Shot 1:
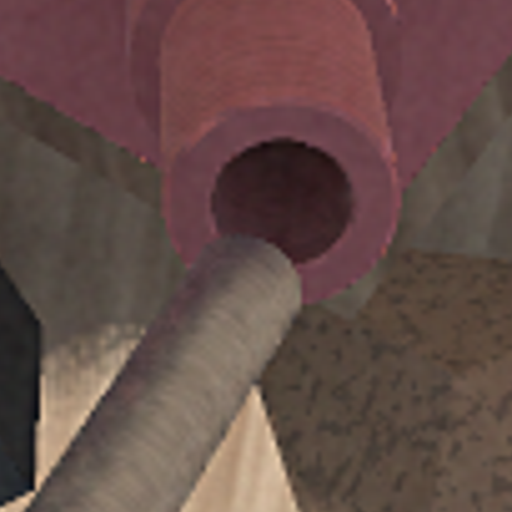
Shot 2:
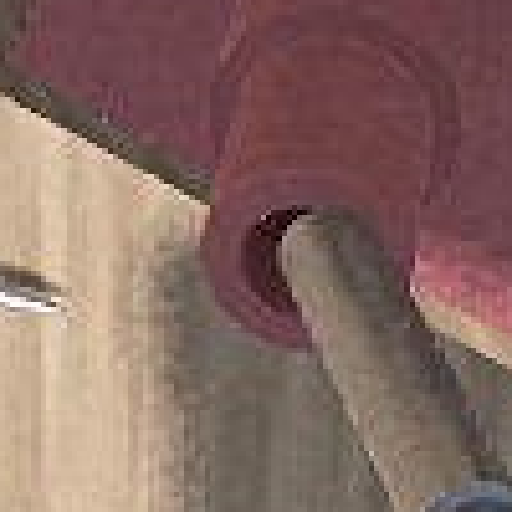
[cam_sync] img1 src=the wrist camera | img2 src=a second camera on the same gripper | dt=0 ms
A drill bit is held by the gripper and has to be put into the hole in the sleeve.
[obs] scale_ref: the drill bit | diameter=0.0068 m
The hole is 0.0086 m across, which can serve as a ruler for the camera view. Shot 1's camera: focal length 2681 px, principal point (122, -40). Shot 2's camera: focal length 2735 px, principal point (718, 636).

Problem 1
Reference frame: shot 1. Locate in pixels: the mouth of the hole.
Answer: (282, 206)
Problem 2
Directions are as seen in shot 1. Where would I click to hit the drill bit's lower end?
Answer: (250, 280)
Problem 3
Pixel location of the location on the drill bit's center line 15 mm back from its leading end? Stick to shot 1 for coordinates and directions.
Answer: (167, 410)
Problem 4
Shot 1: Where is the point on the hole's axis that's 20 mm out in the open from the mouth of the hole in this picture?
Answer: (302, 386)
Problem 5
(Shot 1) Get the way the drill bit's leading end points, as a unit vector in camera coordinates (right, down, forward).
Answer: [0.34, -0.37, 0.86]
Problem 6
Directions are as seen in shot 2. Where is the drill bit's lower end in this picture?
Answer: (326, 247)
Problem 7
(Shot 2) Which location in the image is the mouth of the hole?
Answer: (305, 265)
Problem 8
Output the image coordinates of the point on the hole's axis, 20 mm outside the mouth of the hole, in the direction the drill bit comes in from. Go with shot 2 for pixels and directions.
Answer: (270, 432)
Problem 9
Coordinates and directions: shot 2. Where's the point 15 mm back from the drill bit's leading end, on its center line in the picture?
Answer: (386, 364)
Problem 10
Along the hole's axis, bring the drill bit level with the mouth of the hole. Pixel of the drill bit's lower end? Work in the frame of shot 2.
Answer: (331, 223)
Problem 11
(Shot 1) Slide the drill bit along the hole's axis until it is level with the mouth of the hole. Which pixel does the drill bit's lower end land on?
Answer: (247, 254)
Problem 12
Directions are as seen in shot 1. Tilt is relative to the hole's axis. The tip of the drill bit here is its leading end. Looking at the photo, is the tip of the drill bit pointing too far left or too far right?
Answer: It's pointing too far right.
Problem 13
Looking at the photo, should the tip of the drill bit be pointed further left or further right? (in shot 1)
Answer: It should be pointed further left.
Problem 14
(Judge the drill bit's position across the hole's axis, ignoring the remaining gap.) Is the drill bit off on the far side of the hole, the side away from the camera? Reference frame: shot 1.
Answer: Yes
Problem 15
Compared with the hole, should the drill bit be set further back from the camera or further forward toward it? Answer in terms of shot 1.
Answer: Further forward
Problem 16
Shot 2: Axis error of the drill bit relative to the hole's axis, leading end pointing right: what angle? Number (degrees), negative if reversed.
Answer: -19
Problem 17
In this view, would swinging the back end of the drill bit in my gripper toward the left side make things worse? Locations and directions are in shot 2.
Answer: No
